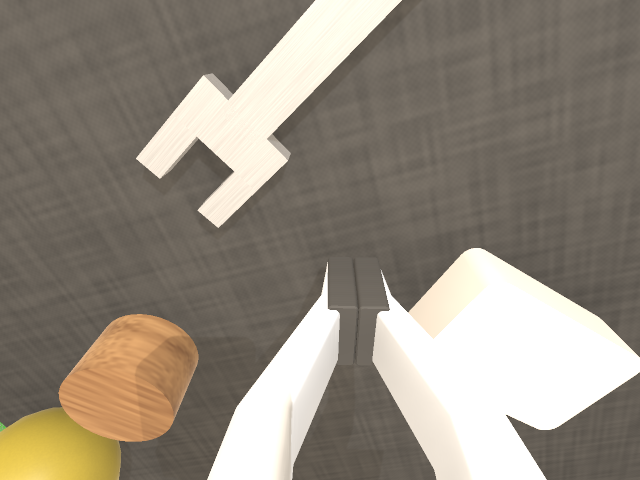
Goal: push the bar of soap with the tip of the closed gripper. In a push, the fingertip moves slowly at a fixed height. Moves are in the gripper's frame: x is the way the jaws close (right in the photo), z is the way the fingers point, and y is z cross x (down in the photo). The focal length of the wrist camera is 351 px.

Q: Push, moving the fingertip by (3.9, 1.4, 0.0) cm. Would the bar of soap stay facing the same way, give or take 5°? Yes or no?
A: Yes

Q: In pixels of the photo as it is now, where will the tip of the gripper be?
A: (447, 313)

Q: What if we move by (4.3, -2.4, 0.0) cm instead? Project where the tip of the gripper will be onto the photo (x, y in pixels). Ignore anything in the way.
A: (476, 231)

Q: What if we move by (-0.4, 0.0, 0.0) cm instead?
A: (341, 283)
